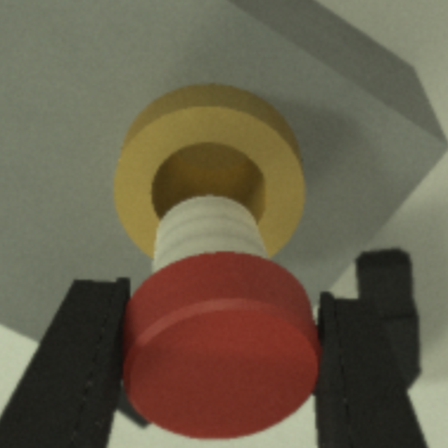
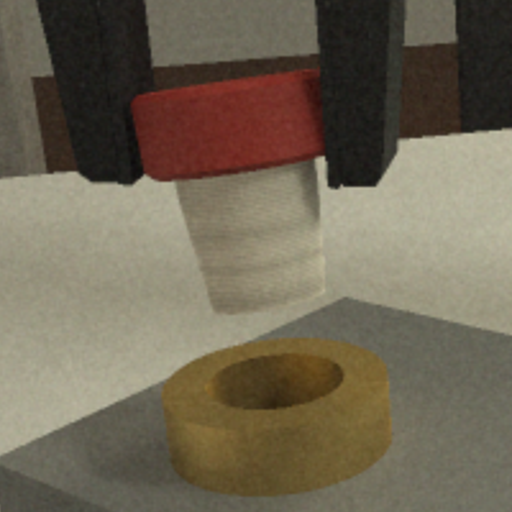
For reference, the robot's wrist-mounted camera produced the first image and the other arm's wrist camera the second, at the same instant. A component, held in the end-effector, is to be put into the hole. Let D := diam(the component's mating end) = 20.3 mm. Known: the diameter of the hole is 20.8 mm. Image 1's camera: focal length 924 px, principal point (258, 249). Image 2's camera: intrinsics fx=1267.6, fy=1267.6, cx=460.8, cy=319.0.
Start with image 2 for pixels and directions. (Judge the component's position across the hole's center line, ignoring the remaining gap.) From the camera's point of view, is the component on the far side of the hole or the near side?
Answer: The far side
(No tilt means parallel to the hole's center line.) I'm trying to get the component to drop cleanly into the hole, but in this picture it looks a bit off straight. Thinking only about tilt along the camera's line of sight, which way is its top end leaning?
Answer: Away from the camera
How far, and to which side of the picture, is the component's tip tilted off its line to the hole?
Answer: 4° to the right
